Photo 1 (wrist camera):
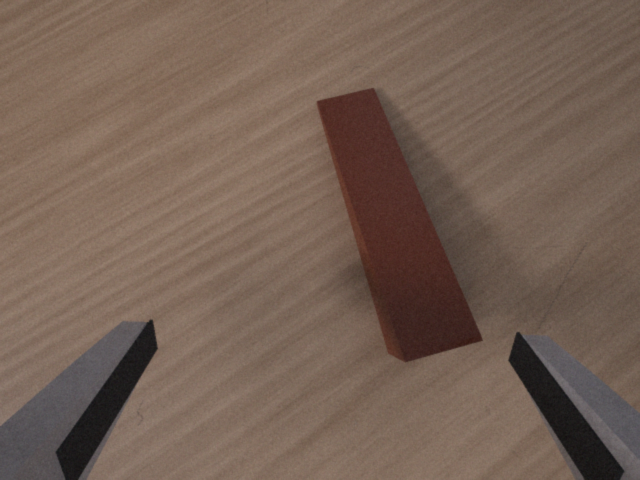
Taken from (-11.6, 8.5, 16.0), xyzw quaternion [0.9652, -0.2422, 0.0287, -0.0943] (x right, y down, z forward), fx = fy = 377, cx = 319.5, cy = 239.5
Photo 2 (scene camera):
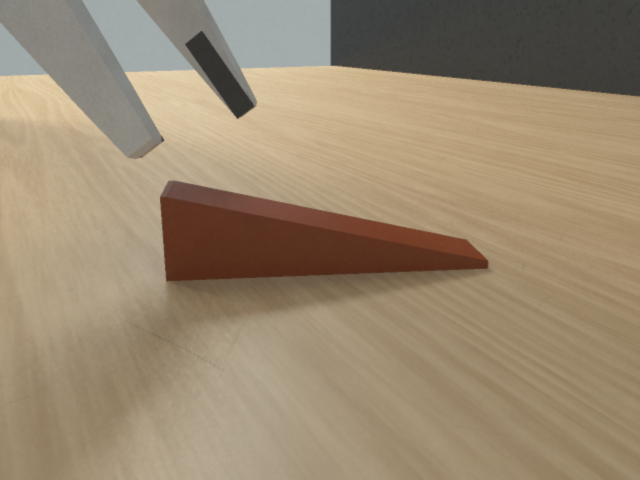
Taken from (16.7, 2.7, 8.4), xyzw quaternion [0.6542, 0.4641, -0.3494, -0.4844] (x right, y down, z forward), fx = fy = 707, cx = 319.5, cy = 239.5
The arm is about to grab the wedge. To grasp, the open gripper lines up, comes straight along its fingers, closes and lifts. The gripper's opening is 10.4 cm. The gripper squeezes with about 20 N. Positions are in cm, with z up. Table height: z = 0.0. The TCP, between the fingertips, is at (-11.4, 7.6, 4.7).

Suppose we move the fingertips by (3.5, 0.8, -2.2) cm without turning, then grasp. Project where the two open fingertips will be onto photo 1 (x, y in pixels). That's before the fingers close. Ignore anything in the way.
(261, 264) and (549, 274)

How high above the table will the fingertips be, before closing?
2.5 cm

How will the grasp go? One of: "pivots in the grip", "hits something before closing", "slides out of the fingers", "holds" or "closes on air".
holds
